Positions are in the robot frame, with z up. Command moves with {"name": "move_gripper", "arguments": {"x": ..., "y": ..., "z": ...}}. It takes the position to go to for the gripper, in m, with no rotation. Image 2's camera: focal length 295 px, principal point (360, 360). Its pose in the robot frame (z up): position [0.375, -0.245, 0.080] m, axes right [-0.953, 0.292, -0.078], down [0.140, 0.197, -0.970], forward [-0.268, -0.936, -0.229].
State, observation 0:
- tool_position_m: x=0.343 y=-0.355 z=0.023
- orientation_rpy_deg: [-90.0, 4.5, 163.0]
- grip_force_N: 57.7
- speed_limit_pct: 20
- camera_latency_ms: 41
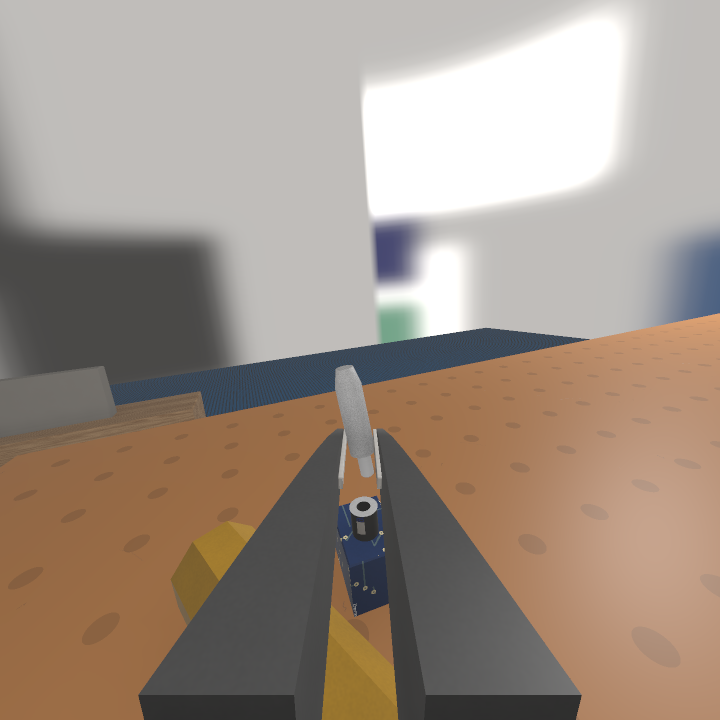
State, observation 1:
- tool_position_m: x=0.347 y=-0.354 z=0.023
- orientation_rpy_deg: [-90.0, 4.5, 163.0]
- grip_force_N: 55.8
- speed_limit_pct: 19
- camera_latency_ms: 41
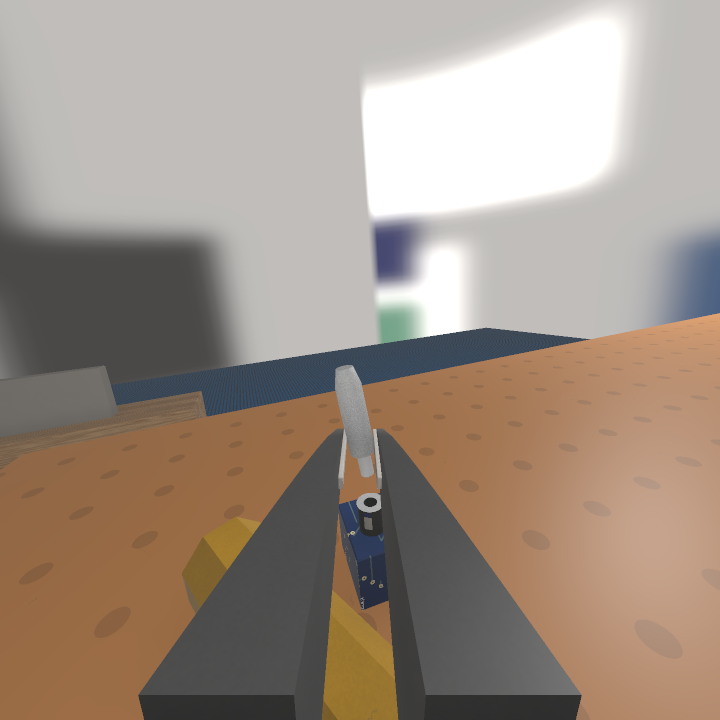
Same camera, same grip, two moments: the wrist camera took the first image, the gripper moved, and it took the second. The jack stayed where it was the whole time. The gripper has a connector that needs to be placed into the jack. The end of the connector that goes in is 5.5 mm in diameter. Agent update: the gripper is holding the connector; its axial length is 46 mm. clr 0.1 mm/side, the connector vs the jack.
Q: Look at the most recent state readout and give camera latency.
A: 41 ms

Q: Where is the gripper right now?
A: x=0.347 y=-0.354 z=0.023
